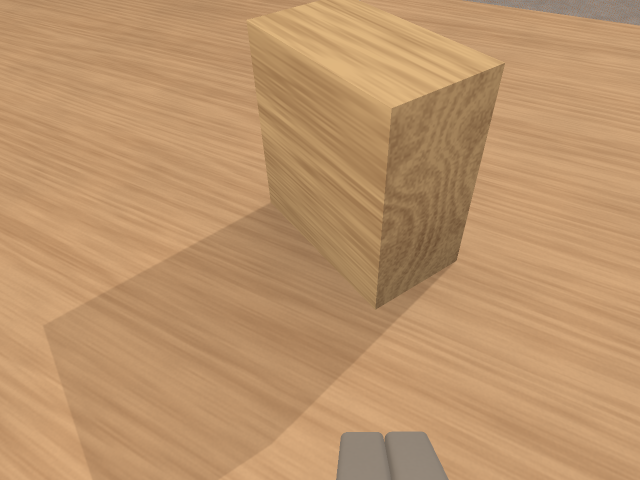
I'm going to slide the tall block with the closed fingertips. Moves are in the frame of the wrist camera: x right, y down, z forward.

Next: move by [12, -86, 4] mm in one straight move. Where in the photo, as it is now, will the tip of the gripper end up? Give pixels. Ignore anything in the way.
[437, 68]

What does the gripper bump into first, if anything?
The tall block
